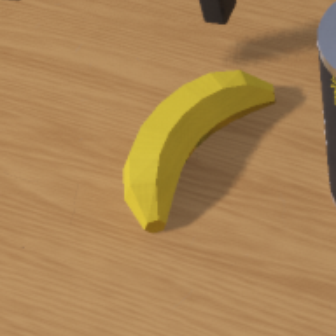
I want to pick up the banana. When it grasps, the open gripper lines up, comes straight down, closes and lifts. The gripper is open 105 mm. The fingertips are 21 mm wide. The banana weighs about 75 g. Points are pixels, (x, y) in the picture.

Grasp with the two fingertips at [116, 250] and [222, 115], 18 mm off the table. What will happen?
A finger hits the banana on the way in.
